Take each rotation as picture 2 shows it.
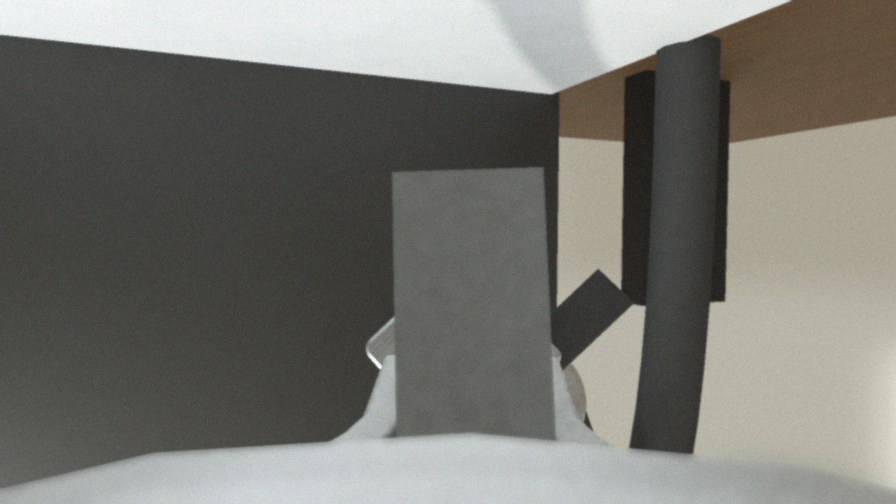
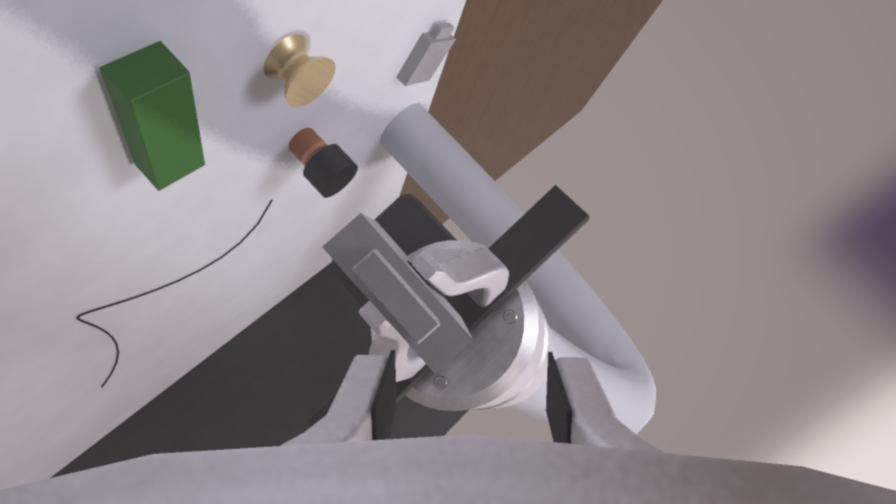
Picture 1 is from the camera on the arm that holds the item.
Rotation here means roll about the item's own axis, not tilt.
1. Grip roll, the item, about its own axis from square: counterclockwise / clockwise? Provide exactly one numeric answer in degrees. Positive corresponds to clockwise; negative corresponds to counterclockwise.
2

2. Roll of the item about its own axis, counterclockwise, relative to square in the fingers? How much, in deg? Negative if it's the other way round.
-2

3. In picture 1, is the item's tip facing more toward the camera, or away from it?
Away

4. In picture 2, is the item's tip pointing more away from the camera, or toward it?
Toward
